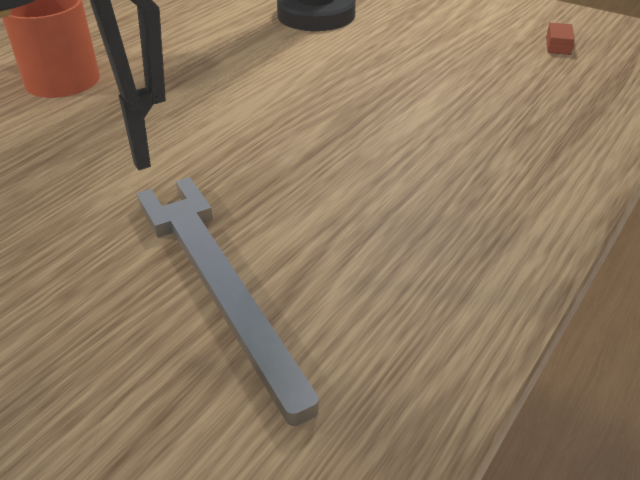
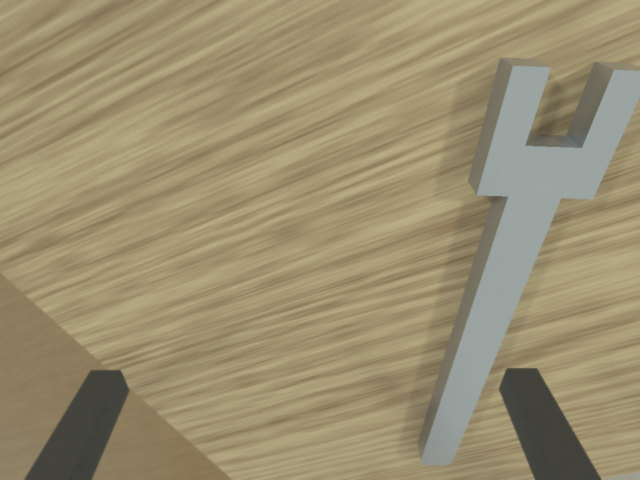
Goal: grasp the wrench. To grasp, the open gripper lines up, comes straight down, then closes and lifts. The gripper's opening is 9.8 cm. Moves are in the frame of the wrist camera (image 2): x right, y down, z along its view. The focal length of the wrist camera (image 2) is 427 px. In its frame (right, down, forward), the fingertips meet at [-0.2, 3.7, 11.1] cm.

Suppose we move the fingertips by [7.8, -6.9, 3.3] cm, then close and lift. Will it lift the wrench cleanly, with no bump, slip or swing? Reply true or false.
false

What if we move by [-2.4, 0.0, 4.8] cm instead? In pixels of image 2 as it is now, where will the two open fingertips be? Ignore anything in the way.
[120, 338] and [383, 337]

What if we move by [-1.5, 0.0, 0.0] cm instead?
[66, 380] and [442, 378]
